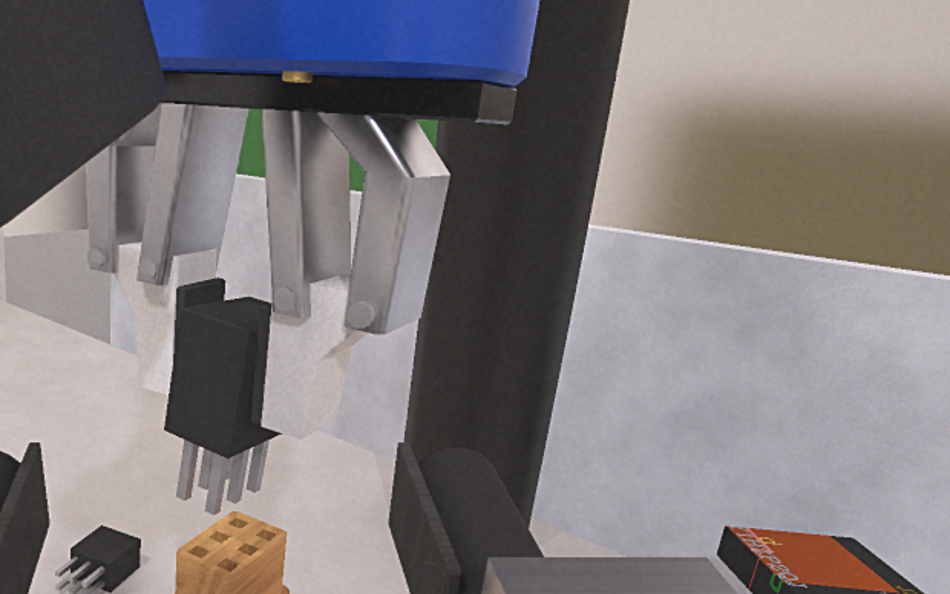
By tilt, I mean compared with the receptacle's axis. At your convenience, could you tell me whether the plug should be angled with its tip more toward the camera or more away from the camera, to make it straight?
Away

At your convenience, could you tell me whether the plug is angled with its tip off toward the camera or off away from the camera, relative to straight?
Toward

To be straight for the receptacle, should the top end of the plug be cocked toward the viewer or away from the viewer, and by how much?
Toward the viewer, 2°

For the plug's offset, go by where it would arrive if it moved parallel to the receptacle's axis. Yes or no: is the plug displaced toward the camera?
Yes

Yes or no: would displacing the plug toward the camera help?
No

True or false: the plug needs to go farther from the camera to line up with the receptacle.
True

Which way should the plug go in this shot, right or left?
It should go right.

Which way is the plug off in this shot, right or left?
It's off to the left.

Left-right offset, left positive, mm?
4 mm

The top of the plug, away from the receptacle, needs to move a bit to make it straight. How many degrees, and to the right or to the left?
5° to the left

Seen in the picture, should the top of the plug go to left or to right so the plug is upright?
left
